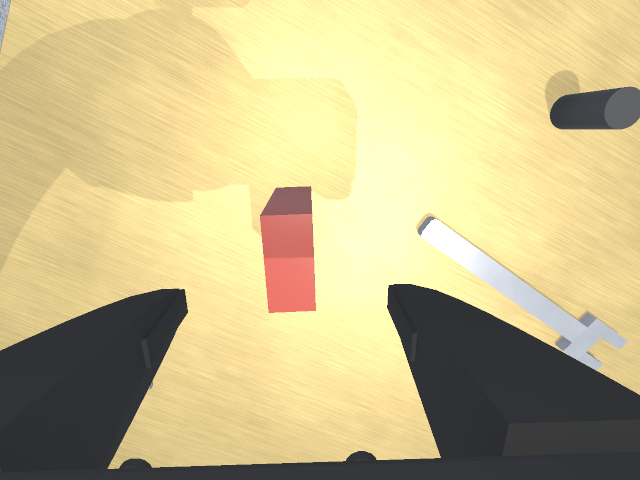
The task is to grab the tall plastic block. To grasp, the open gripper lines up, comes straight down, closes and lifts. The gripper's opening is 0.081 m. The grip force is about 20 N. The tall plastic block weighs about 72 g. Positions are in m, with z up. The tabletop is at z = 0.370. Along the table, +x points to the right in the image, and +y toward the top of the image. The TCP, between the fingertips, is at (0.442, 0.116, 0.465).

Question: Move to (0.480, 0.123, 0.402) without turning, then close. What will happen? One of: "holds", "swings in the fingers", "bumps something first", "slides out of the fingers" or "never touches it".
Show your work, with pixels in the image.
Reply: Open fingertips: (289, 237) and (429, 235)
Their height above the table: 0.032 m
Way in: a finger hits the tall plastic block at (280, 256).
Answer: bumps something first

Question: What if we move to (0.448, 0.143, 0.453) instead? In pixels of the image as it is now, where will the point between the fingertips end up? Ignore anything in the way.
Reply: (302, 227)

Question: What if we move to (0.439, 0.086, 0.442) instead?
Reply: (286, 331)
